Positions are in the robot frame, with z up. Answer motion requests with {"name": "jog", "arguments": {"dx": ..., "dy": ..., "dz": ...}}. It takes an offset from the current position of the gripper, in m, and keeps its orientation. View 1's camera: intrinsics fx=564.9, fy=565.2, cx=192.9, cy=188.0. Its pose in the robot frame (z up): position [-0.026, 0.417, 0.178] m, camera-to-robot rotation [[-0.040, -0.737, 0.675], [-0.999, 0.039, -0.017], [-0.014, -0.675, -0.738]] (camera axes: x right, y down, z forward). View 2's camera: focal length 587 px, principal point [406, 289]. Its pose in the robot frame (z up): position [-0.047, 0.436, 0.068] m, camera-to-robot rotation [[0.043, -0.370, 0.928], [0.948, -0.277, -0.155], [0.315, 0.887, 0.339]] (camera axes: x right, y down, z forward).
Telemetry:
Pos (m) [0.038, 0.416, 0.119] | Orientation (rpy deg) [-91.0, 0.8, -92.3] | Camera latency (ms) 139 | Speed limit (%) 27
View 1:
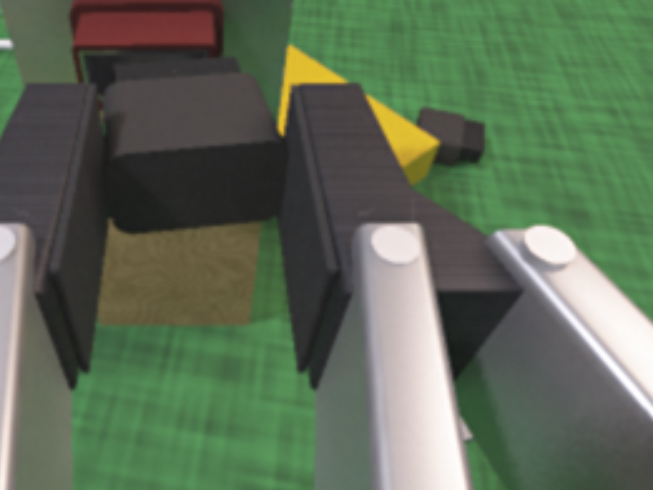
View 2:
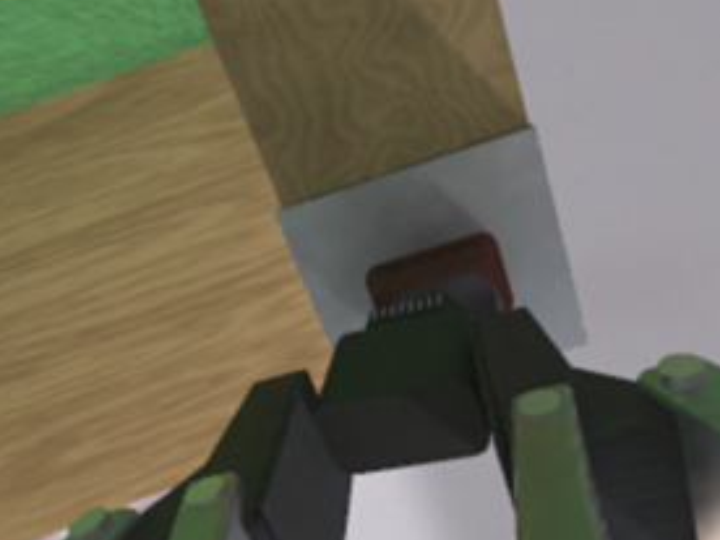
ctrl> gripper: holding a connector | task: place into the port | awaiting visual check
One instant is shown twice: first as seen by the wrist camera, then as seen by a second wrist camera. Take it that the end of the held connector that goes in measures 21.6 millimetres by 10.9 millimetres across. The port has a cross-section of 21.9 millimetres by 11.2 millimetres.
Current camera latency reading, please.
139 ms
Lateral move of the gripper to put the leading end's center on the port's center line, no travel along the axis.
{"name": "jog", "arguments": {"dx": 0.000, "dy": 0.006, "dz": 0.000}}
